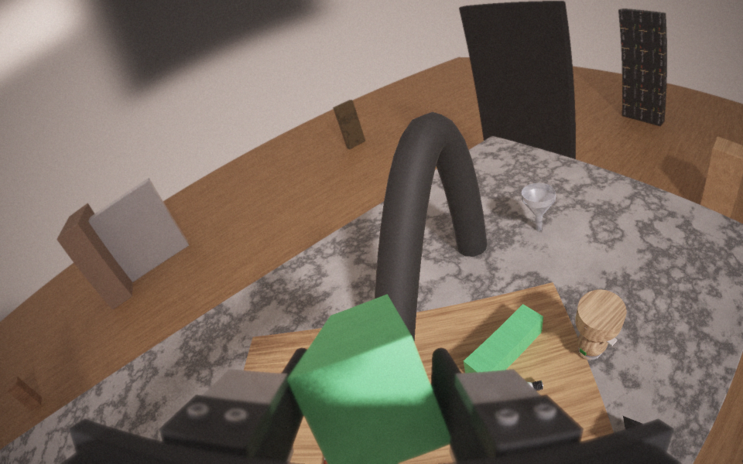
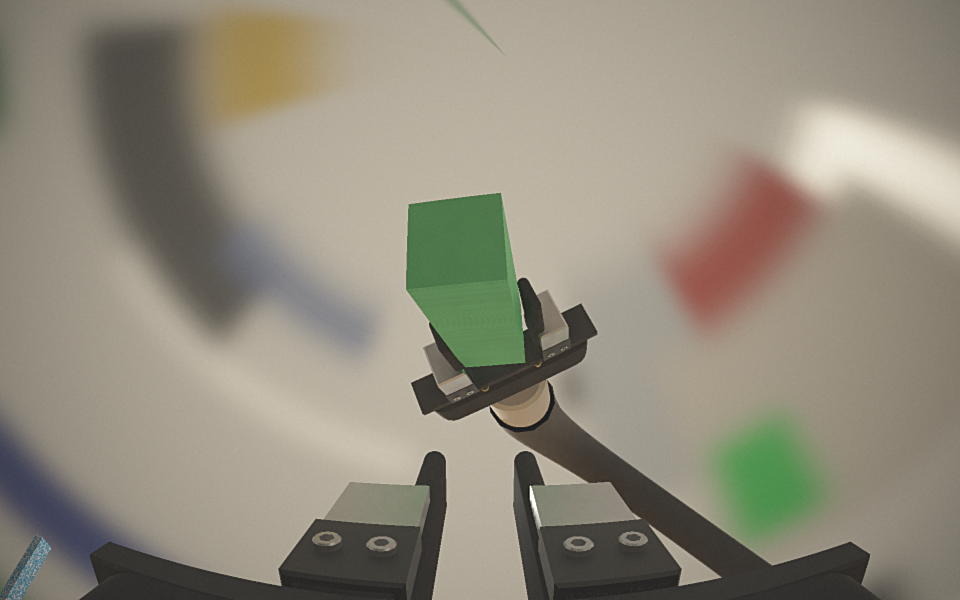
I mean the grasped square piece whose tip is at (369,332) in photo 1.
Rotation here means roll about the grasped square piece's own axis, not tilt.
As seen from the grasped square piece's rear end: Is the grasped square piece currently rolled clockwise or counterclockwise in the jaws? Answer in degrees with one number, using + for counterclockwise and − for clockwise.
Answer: 21
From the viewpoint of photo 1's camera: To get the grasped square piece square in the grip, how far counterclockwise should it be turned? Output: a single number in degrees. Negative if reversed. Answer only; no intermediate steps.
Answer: -21
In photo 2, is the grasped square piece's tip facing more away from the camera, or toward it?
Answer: toward
